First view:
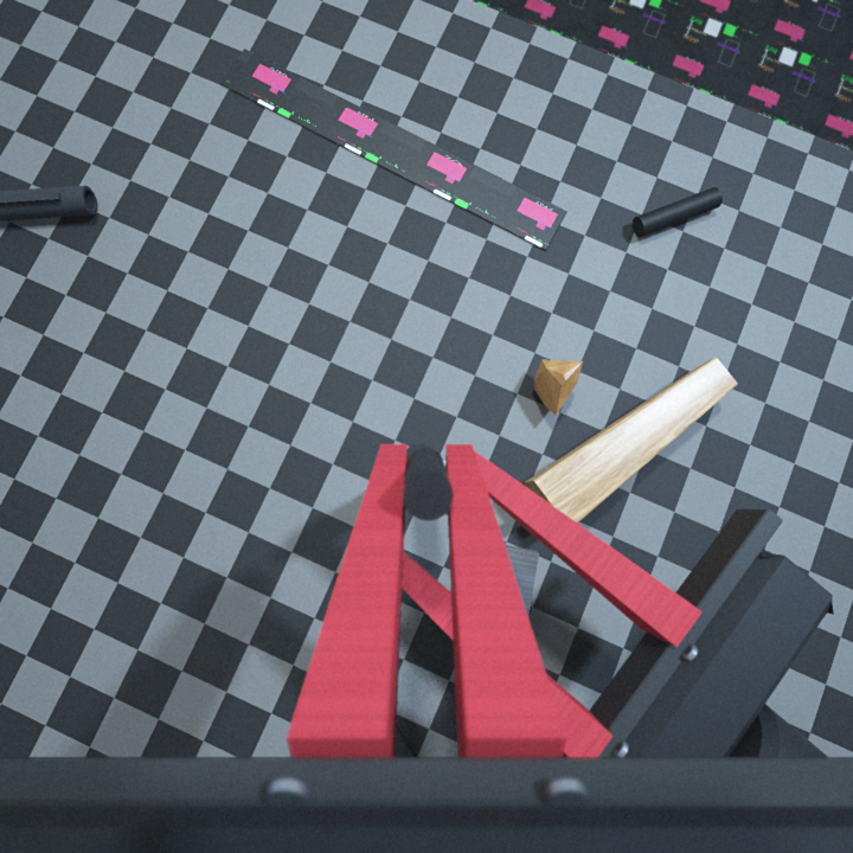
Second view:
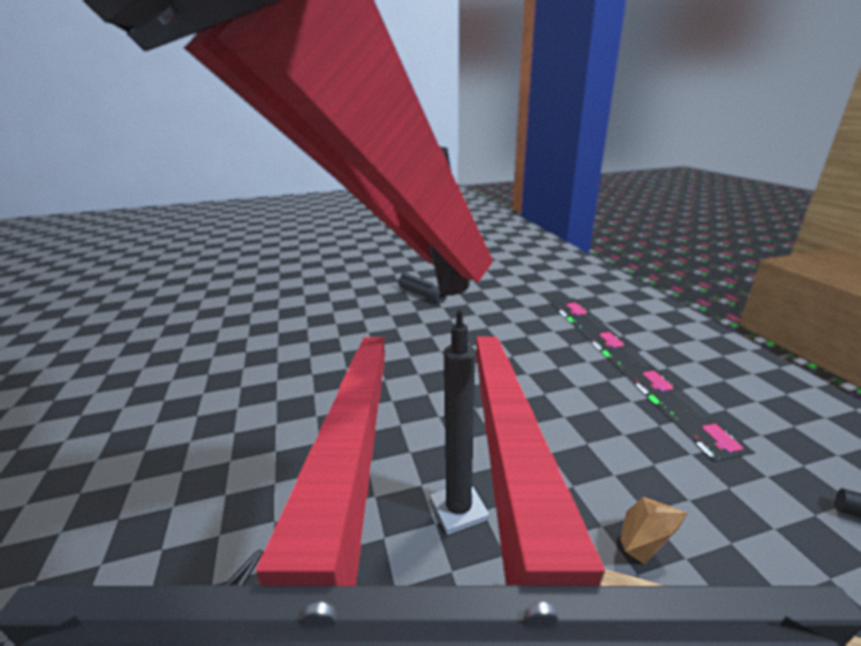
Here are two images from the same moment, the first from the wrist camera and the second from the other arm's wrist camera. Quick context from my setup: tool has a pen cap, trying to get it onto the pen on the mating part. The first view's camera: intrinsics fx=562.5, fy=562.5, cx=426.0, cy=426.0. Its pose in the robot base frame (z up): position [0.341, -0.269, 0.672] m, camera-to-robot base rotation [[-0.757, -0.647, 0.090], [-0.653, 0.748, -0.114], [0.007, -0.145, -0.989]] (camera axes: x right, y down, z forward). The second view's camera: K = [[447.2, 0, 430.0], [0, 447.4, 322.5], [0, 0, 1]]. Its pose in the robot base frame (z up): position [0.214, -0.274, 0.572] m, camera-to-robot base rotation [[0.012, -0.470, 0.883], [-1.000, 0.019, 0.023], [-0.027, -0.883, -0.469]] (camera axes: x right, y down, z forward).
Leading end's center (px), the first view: (425,465)
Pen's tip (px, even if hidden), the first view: (420,455)
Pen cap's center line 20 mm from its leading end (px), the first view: (426,477)
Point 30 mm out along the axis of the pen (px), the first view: (420,444)
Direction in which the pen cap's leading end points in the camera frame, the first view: [-0.01, -0.07, 1.00]
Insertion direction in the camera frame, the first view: [-0.01, 0.14, 0.99]
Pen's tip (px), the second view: (459,310)
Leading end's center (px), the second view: (454,287)
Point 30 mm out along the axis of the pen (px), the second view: (459,223)
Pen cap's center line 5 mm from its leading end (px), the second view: (451,274)
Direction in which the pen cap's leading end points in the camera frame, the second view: [0.19, 0.79, 0.58]
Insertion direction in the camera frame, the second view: [0.03, 0.88, 0.47]
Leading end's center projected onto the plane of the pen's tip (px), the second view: (454,315)
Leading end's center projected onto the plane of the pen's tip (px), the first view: (425,468)
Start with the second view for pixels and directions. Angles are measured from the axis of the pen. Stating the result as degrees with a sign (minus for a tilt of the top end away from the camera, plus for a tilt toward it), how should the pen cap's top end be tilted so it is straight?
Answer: -8.9°
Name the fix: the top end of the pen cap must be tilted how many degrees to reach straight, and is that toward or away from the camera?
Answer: 8.9 degrees away from the camera
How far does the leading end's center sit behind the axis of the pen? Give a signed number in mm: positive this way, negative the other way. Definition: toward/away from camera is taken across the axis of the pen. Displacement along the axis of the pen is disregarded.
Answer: -4
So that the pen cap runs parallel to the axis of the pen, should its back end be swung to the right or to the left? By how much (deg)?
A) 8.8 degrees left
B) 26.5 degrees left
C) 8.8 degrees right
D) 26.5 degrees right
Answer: C
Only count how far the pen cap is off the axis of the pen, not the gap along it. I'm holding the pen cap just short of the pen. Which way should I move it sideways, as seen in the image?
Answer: Right.
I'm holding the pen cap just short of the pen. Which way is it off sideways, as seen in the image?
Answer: Left.
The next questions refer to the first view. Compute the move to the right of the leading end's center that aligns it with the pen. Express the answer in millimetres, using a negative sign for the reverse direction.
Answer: -2
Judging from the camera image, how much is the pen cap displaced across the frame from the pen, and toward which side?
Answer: 2 mm toward the right
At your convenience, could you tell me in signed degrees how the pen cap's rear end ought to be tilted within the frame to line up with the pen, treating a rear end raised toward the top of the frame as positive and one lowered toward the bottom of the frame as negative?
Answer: +12.4°
